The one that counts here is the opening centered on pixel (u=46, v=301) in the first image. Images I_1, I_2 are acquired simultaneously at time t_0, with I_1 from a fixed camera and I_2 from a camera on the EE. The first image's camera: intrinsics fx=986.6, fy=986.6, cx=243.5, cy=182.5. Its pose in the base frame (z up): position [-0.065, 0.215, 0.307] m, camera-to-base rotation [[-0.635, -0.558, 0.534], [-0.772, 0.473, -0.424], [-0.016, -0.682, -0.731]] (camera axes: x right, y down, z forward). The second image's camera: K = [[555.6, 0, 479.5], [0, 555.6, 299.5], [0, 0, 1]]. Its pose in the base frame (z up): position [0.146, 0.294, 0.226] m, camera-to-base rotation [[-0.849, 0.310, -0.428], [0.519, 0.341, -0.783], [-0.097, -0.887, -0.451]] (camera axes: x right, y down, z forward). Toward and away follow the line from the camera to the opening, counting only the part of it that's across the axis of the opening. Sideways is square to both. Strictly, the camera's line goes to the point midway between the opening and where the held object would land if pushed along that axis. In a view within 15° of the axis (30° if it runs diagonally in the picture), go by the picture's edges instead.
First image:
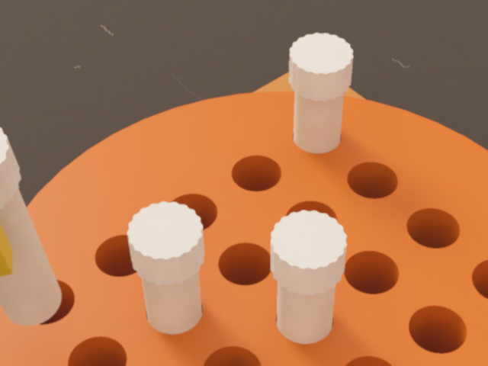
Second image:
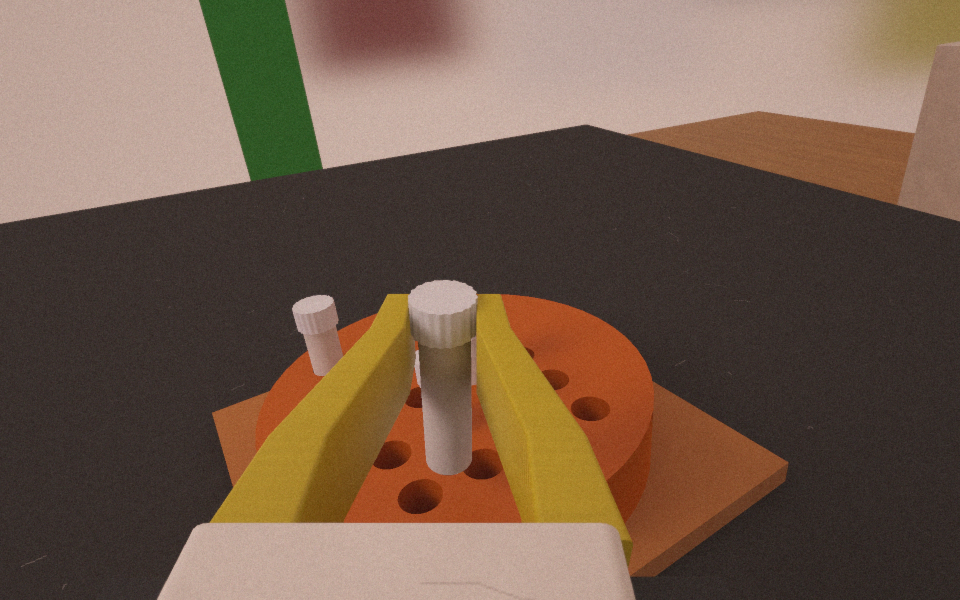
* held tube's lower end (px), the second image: (449, 459)
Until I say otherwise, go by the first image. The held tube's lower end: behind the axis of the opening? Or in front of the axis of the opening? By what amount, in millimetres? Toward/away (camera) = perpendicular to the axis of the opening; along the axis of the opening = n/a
in front, 12 mm
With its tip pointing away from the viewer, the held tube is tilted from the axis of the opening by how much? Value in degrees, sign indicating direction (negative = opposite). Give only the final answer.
5
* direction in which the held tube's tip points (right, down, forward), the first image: [0.07, 0.60, 0.80]
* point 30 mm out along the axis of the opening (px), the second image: (407, 428)
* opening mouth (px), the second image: (420, 495)
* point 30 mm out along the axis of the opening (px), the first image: (28, 233)
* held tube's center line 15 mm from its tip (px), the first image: (19, 271)
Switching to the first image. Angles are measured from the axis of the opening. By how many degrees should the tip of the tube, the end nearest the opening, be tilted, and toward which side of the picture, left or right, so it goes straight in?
5° to the left
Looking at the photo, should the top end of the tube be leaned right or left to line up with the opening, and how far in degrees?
Right, 5°
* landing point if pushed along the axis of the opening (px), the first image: (43, 337)
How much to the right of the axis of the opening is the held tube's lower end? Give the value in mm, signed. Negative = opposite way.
-3
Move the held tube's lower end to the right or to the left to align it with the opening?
right
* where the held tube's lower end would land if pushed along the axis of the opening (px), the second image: (455, 495)
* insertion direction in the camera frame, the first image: [0.02, 0.68, 0.73]
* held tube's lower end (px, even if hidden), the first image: (33, 301)
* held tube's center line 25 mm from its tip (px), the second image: (446, 401)
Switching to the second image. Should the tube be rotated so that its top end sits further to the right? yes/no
no
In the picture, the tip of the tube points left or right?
left
